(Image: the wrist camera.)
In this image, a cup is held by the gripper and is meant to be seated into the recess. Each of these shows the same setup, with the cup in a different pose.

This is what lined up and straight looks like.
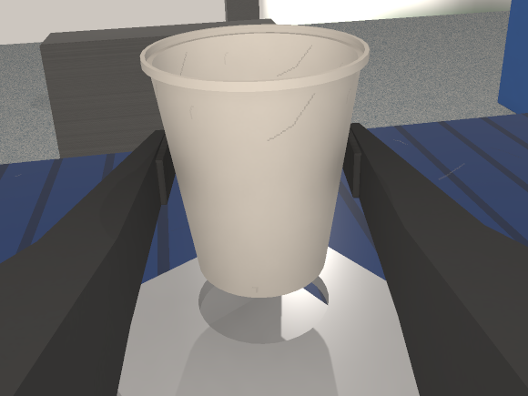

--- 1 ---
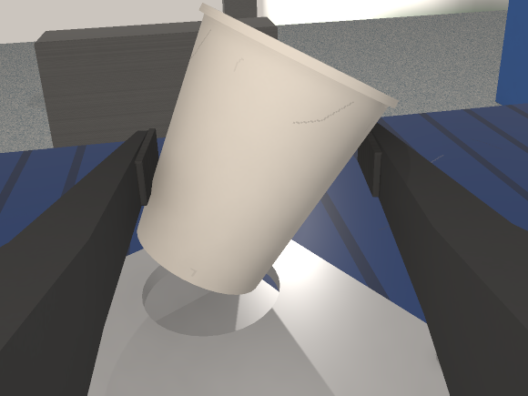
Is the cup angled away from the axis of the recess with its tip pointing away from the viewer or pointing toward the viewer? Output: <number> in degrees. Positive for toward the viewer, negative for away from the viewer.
8
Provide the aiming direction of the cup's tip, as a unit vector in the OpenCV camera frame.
[-0.44, 0.88, 0.15]

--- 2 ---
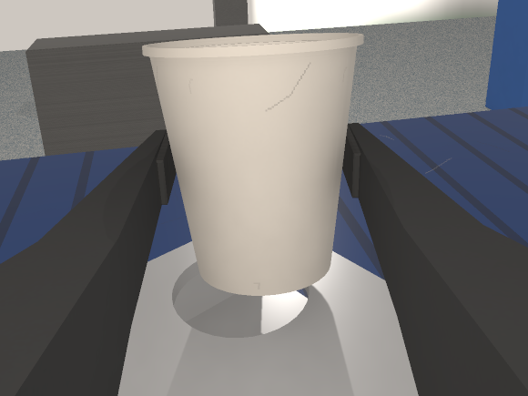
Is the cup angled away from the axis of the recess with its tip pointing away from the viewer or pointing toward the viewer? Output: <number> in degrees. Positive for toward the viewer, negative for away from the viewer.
10
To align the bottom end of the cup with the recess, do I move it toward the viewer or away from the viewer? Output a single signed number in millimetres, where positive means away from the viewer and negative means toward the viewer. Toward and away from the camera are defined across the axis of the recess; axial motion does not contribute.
0.3
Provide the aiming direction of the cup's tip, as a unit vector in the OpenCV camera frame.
[0.05, 0.98, 0.19]

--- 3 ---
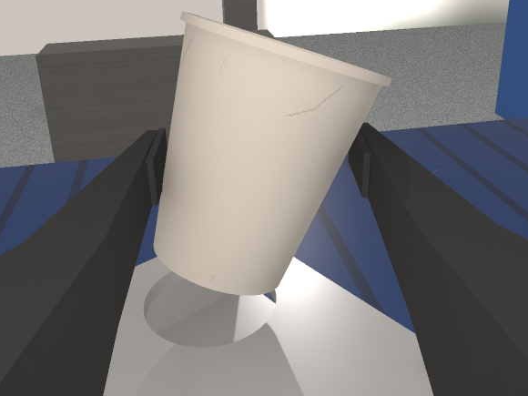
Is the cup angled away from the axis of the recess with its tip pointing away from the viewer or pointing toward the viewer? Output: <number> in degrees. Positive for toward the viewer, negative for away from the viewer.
9
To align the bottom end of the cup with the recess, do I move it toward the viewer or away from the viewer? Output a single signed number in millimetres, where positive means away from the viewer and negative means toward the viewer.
4.3
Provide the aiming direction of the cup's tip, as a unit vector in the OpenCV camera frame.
[-0.30, 0.94, 0.16]

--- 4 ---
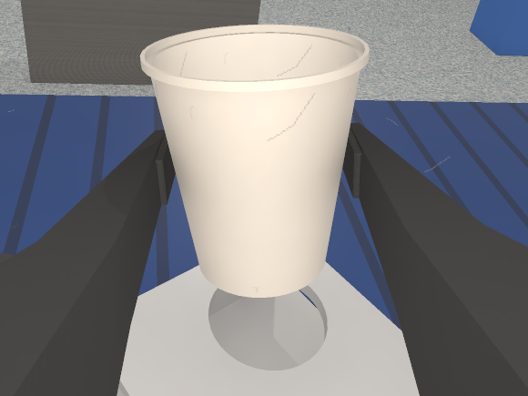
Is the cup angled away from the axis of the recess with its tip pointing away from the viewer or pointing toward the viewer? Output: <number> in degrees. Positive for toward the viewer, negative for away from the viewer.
10
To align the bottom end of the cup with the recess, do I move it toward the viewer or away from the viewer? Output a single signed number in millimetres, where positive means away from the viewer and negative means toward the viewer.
3.3
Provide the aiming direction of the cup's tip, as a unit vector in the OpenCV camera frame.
[0.03, 0.93, 0.37]
